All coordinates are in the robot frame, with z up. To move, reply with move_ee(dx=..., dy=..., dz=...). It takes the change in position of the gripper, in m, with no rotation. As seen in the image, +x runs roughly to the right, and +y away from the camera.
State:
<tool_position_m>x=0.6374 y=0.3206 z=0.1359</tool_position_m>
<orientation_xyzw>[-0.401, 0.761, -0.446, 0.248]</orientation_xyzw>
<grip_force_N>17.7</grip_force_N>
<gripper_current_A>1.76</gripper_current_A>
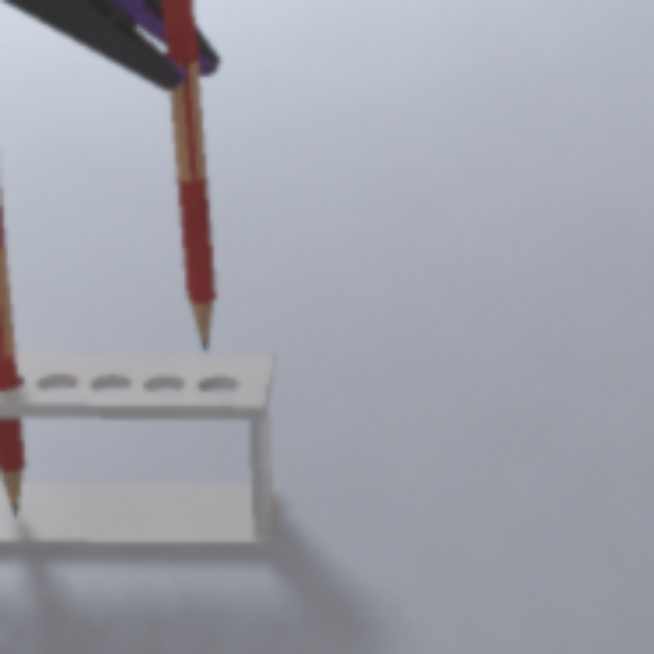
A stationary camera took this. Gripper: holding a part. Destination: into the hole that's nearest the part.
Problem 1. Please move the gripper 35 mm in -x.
move_ee(dx=-0.0350, dy=0.0000, dz=0.0000)
